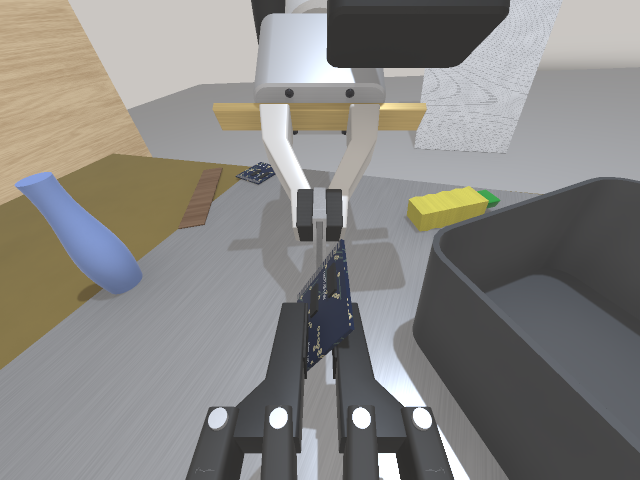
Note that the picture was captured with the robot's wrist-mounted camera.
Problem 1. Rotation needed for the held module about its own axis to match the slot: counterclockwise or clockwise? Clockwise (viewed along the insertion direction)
counterclockwise
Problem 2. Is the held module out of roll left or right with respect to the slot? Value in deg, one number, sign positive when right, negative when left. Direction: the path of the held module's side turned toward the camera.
29.1
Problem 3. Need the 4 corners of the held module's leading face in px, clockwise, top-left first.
(340, 238), (344, 240), (300, 295), (297, 294)
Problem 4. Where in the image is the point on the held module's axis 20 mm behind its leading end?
(318, 304)
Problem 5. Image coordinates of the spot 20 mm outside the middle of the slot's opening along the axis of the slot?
(319, 292)
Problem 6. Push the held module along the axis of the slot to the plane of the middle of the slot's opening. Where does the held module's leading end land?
(318, 264)
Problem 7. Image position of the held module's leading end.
(318, 269)
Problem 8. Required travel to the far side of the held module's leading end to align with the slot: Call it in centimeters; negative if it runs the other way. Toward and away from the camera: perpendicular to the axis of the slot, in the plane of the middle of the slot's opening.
-0.34
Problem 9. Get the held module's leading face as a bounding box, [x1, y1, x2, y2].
[297, 238, 344, 295]
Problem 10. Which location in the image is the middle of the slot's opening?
(319, 259)
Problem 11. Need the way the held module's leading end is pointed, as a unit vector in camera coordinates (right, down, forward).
[0.00, -0.62, 0.78]
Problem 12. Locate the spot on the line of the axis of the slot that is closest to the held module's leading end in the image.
(319, 264)
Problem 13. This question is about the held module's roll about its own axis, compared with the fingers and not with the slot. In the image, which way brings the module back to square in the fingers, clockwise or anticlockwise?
anticlockwise
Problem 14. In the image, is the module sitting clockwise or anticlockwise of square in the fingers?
clockwise
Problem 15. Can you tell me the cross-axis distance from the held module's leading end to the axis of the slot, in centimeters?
0.34
